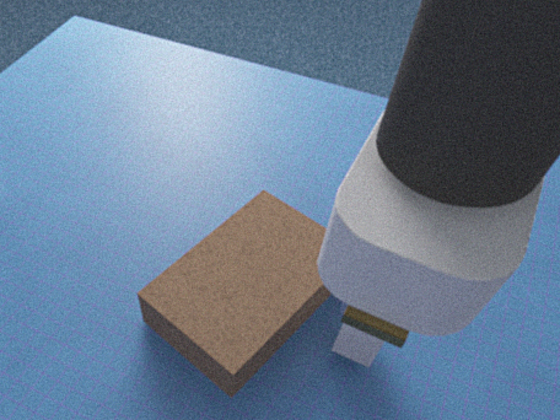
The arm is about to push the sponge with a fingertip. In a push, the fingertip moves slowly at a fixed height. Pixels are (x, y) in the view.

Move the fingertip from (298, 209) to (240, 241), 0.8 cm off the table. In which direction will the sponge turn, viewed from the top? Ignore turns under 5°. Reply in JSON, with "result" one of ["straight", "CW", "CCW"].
{"result": "CCW"}

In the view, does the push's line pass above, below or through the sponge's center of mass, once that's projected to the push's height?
Above it

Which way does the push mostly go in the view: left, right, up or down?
left
